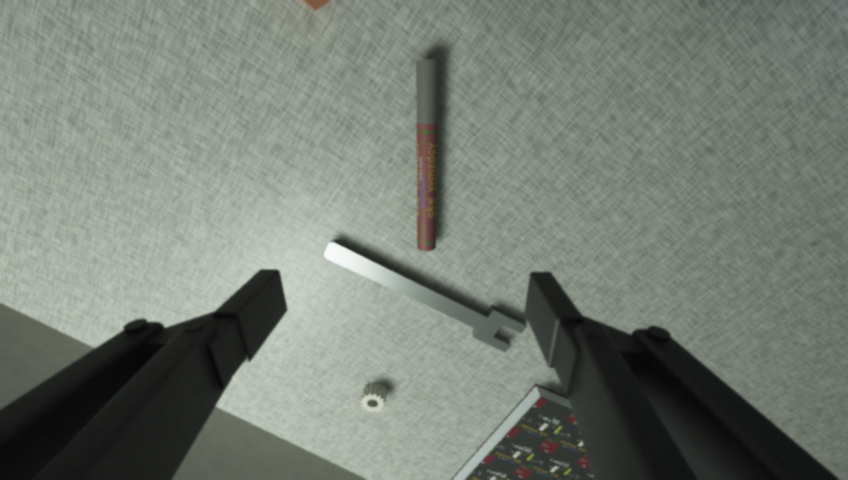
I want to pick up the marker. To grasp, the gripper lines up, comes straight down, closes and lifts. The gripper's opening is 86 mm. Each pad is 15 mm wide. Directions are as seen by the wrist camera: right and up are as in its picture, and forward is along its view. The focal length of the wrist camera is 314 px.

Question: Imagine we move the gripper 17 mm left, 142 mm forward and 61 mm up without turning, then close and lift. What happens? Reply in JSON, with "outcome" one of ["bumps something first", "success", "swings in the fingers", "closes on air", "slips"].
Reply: {"outcome": "success"}

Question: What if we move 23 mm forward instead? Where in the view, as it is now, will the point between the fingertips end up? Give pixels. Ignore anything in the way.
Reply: [407, 283]

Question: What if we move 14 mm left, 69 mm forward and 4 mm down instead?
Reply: [387, 278]

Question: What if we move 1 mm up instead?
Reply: [404, 287]

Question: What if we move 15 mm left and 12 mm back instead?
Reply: [353, 297]

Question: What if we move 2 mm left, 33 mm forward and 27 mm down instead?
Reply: [403, 339]

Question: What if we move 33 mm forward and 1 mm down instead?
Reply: [408, 282]

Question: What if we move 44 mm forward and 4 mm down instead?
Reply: [409, 285]
